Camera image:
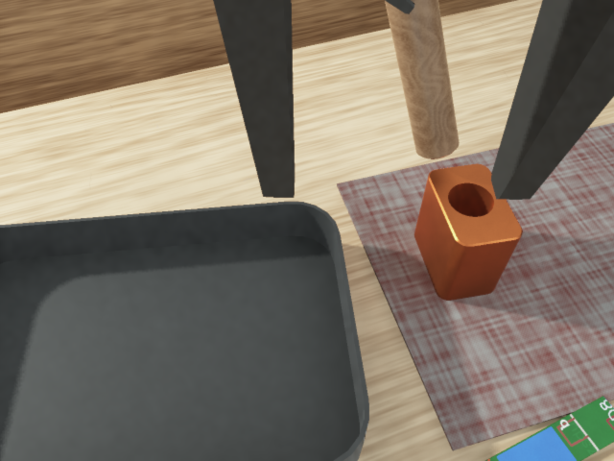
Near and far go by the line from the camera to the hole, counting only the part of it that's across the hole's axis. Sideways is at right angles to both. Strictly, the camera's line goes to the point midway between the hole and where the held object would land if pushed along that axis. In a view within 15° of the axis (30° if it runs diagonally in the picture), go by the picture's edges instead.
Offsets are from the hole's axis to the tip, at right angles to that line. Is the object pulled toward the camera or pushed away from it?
pushed
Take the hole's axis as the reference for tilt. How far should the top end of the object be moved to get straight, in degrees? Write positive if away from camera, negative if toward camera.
-6.8°
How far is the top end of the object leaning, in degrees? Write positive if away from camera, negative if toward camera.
+6.8°
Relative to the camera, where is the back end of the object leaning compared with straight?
Away from the camera
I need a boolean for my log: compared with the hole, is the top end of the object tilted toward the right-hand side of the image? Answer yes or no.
no
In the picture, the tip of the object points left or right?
right
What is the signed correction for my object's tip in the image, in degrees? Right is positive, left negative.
-20.3°
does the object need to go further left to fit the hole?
no
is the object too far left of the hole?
yes
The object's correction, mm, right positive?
28.2 mm
